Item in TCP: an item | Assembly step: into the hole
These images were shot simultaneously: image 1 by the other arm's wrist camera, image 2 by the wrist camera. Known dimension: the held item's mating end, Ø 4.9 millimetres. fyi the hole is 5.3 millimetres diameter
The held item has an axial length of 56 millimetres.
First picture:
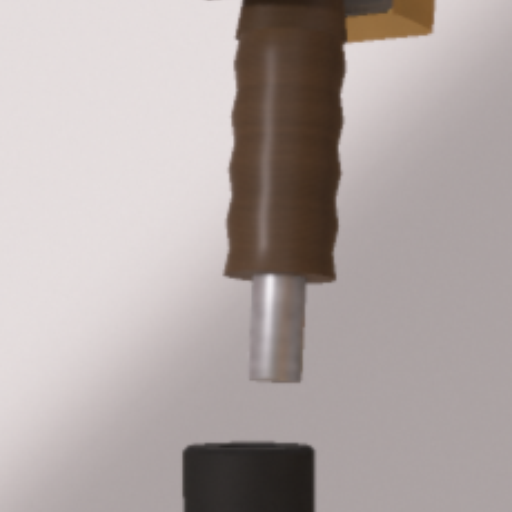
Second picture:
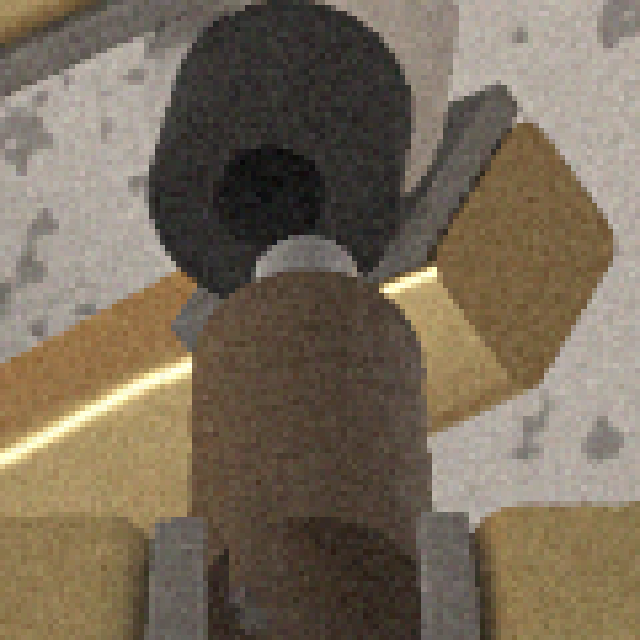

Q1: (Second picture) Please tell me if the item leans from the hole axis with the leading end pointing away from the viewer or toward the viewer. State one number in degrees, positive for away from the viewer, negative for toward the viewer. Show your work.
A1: If it were straight, the item would be seen about 26° from end-on
It's seen about 26° from end-on
Its back end leans 26 - 26 = 0°
Answer: 0
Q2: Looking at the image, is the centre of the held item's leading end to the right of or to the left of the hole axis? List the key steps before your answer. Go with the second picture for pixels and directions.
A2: Leading end at (306, 281), hole at (272, 200)
Gap along the axis ≈ 5.8 mm
Pushed straight in, it lands at (316, 228)
Its miss has a component of 49.1 px to the right
Scale that way ≈ 21.45 px/mm
Offset = 49.1 / 21.45 = 2.3 mm
Answer: right
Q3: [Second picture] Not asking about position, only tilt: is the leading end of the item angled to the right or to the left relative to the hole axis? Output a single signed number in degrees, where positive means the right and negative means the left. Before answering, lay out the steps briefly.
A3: Leading end at (306, 281)
30 mm back along its center line: (313, 610)
If it were straight, that would be at (241, 609)
The difference has a component of 70.2 px to the right
At about 25.4 px/mm, that's 70.2 / 25.4 = 2.8 mm
Its back end leans asin(2.8 / 30) = 5° that way, so its leading end points to the left
Answer: -5
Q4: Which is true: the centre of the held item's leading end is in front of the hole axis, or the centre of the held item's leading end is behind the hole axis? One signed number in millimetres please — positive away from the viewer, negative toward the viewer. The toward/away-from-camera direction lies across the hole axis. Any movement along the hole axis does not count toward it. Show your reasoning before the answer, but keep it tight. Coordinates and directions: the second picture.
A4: The second picture: leading end at (306, 281), hole at (272, 200)
The first picture: leading end at (274, 381), hole at (249, 445)
Let g be the gap along the axis, d the offset away from the second picture's camera, and s the offset to the right in the second picture
s ≈ 2.3 mm
In the second picture it looks 3.3 mm out along the axis: 0.42 g + 0.91 d - 0.01 s = 3.3
In the first picture it looks 5.8 mm out along the axis: 1.0 g - 0.05 d + 0.04 s = 5.8
Solving: g = 5.8 mm, d = 1.0 mm
Answer: 1.0
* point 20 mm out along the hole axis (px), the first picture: (248, 221)
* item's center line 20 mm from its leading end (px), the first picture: (285, 159)
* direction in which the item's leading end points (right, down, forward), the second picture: [0.02, -0.43, 0.90]
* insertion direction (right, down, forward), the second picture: [0.11, -0.43, 0.90]
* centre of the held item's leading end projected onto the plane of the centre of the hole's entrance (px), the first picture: (274, 445)
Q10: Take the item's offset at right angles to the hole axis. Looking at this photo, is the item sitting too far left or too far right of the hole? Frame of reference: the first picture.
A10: It's sitting too far right.
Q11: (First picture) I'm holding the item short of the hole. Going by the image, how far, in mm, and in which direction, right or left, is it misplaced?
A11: 2.3 mm, right
